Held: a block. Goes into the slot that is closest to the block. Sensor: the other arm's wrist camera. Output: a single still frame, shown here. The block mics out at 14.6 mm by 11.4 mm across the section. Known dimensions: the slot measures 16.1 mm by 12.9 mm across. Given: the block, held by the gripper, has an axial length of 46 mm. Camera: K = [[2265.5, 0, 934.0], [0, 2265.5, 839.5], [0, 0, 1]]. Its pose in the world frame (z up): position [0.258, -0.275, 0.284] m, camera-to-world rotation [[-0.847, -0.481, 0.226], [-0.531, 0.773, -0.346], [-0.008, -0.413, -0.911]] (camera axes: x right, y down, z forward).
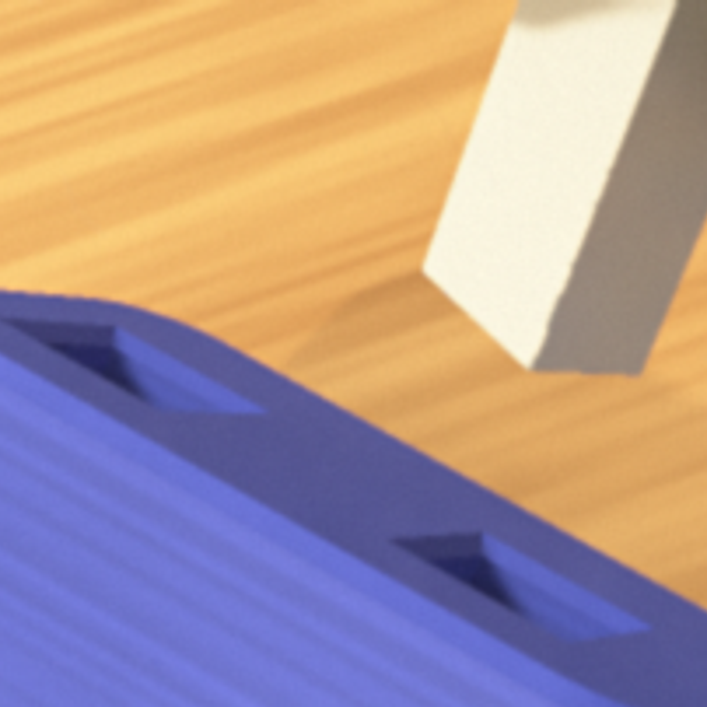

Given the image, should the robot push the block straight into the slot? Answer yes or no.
No. Tilt the block's tail end 12° to the far side, pivoting on its tip. Twist it 17° counterclockwise, as seen from its tail end. Shift the block 6.9 mm right and 12.3 mm to the far side. Then slide it straight in.
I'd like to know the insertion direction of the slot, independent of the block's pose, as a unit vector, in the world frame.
[0.00, 0.78, -0.62]
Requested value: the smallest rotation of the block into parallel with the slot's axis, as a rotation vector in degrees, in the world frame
[10, 4, 4]
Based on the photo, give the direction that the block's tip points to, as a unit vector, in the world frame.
[0.10, 0.66, -0.75]
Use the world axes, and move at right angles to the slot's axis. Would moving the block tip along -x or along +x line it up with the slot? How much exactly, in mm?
0.5 mm -x
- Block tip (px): [532, 324]
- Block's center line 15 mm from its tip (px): [600, 149]
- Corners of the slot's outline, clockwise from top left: [408, 545], [487, 540], [633, 622], [561, 633]
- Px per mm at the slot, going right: 11.8
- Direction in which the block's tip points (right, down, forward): [-0.43, 0.77, 0.48]
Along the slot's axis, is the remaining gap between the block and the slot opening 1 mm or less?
No
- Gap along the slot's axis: 23.3 mm
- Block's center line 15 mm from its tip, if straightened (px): [602, 141]
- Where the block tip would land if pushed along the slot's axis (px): [429, 591]
